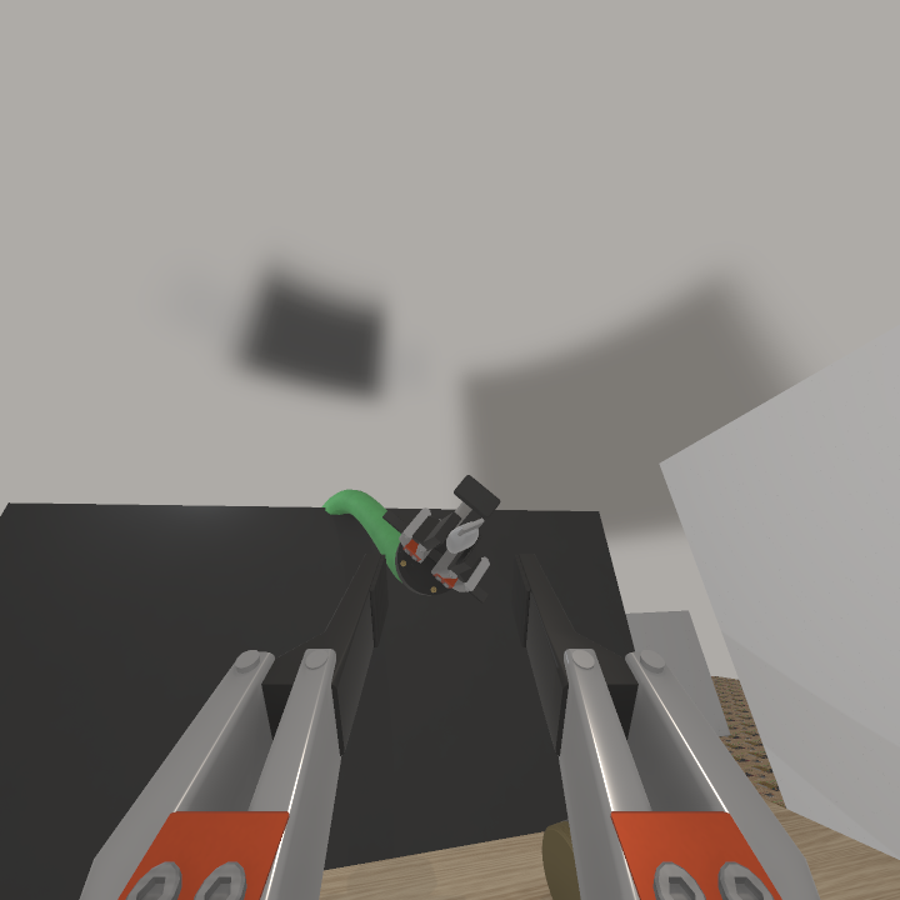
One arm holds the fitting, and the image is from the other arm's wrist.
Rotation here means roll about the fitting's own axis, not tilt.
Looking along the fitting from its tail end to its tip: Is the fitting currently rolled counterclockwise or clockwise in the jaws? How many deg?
Counterclockwise, 28.1 deg
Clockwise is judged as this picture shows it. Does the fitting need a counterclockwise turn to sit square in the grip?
Yes
